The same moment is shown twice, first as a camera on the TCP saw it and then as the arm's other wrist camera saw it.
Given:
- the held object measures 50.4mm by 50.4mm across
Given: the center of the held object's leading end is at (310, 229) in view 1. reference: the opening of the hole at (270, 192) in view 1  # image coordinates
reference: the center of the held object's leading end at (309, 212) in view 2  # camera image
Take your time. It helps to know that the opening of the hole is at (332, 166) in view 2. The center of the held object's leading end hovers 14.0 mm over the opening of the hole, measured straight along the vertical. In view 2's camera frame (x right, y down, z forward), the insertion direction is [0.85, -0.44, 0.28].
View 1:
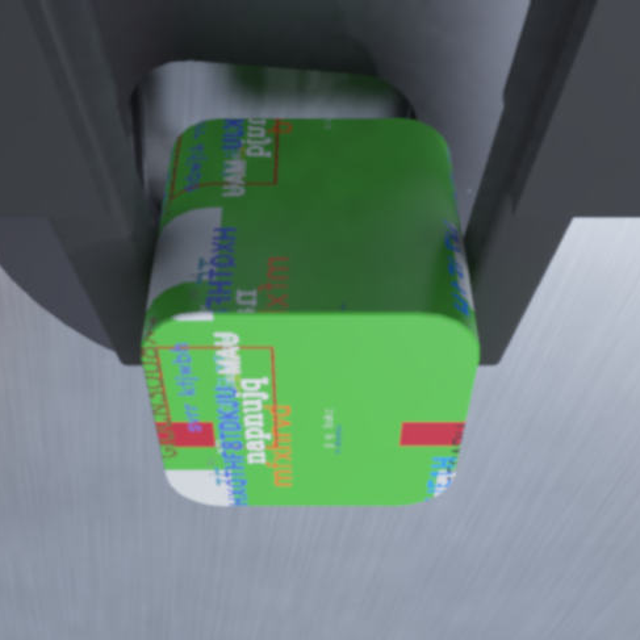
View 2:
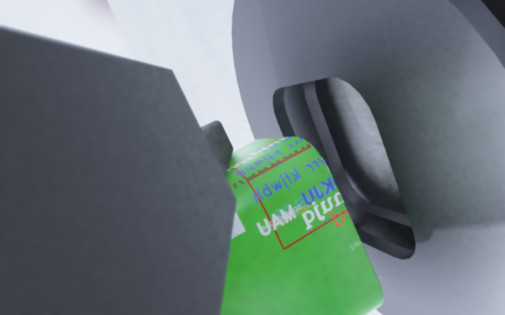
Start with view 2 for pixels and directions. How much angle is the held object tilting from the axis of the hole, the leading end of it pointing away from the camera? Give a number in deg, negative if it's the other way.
-2

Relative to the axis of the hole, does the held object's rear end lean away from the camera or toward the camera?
away

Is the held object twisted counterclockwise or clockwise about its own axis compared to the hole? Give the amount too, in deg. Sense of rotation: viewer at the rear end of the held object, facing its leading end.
counterclockwise, 4°

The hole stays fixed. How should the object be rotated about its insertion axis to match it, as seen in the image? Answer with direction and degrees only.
clockwise 4 degrees

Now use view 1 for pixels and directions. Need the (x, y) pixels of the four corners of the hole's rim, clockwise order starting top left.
(122, 55), (429, 79), (386, 300), (140, 283)

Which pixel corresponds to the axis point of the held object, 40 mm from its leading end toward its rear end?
(310, 389)

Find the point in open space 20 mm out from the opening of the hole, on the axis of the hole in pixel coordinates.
(265, 257)

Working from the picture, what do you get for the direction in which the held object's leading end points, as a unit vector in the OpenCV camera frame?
[0.00, -0.78, 0.63]

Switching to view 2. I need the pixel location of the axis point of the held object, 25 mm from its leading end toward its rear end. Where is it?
(238, 255)

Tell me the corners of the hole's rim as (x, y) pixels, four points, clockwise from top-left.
(264, 90), (358, 71), (427, 272), (317, 221)

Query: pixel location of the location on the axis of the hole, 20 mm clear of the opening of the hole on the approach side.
(279, 196)

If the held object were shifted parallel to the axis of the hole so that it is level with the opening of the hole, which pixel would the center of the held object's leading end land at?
(346, 191)

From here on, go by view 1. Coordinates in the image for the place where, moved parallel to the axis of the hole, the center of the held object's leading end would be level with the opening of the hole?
(311, 184)

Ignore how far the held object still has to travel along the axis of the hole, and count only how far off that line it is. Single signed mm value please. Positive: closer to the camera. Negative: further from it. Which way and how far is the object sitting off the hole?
2.5

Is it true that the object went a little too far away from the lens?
No
